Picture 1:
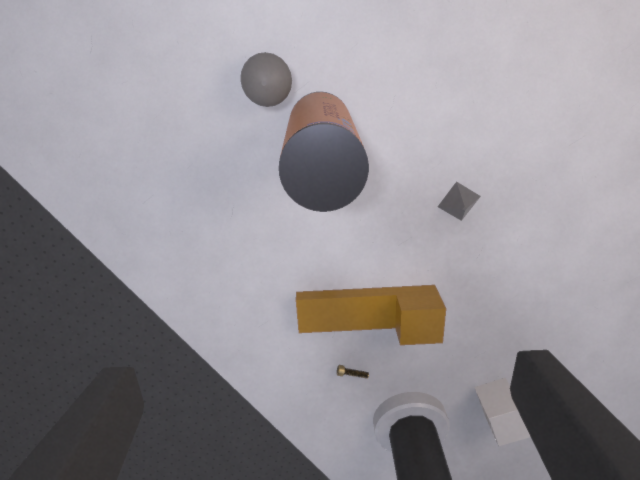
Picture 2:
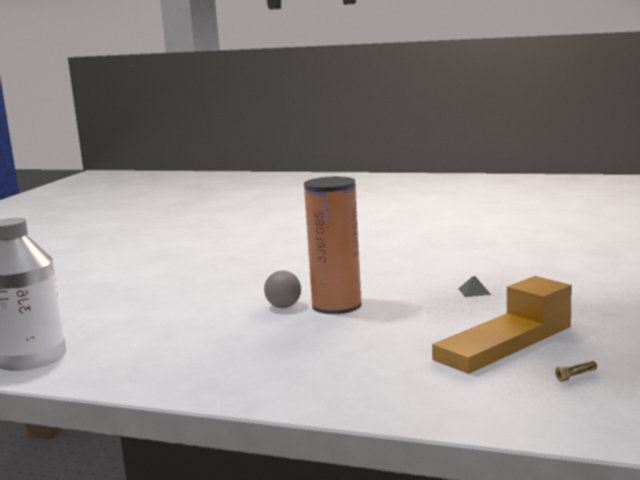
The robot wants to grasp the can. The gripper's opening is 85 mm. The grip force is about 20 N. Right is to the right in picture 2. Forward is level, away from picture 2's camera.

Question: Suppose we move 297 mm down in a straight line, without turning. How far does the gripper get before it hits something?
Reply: About 277 mm
